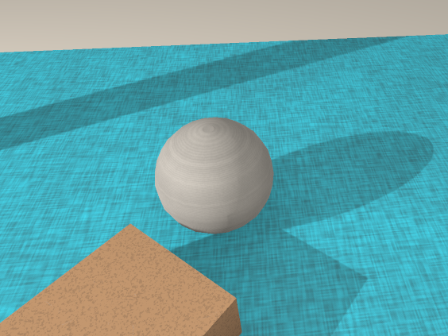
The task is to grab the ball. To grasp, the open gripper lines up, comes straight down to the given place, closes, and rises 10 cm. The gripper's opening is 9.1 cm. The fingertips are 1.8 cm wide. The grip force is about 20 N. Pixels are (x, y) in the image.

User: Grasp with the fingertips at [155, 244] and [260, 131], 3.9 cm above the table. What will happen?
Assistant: It's held firmly, and lifts cleanly.
